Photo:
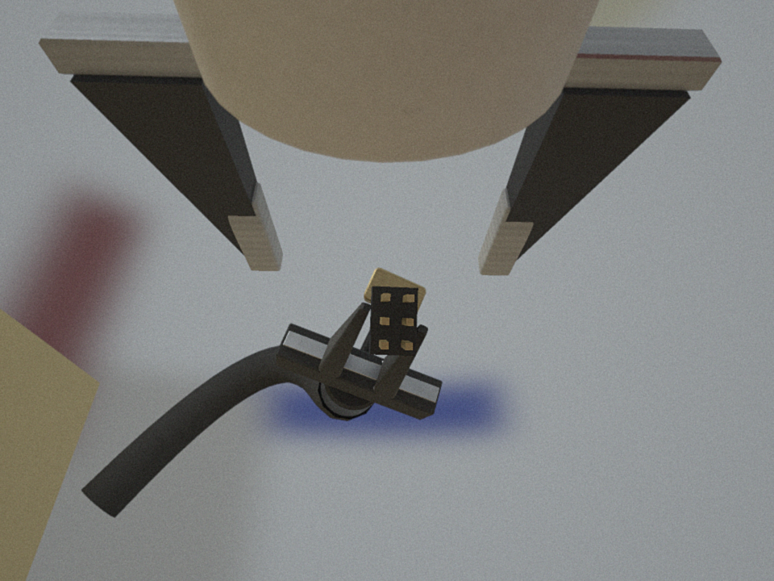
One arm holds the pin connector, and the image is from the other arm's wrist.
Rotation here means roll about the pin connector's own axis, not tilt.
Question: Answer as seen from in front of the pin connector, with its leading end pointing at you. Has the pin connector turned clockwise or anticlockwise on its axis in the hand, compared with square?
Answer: anticlockwise
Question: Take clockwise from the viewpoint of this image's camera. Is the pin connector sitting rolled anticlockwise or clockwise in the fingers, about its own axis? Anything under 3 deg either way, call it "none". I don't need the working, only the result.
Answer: anticlockwise
